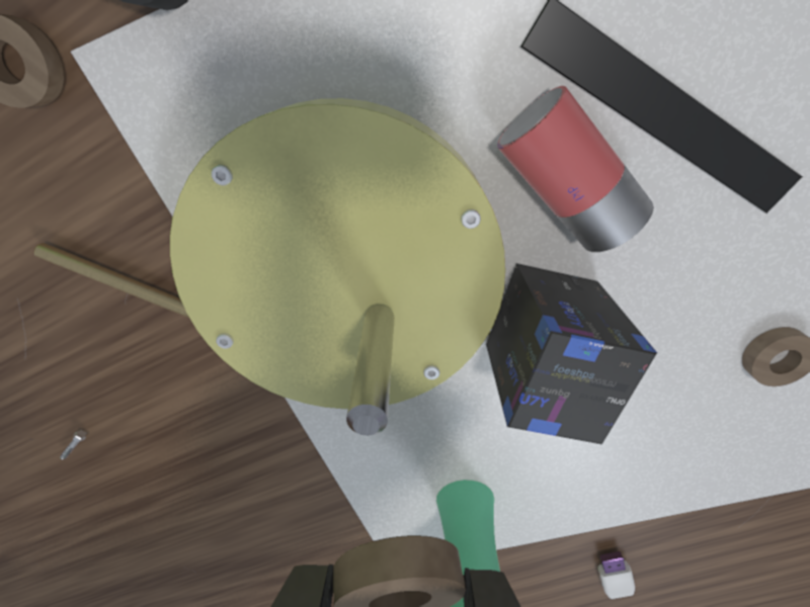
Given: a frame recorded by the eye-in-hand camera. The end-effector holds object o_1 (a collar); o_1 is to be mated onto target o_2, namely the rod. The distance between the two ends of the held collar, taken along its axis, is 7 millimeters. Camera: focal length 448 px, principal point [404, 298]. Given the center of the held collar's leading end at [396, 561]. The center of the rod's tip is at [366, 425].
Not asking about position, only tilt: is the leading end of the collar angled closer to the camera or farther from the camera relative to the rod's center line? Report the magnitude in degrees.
12° closer
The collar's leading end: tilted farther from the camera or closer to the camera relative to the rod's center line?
Closer
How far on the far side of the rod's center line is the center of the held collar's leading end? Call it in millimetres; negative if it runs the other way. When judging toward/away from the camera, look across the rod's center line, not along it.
9.2
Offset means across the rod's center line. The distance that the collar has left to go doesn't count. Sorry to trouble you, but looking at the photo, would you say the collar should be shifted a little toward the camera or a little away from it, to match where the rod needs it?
toward
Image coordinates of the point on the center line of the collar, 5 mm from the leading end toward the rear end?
[399, 587]
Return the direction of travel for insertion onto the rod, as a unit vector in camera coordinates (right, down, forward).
[0.02, -0.47, 0.88]
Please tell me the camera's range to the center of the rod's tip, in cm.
12.1 cm
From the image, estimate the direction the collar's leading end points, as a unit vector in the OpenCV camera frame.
[-0.11, -0.65, 0.75]
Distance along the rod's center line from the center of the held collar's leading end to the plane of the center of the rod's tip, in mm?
29.2 mm
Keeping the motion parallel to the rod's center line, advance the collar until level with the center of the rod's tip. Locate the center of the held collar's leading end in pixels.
[400, 453]
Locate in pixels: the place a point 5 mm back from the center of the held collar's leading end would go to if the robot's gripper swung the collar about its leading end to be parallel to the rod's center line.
[395, 585]
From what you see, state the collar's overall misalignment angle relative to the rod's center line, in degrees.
15
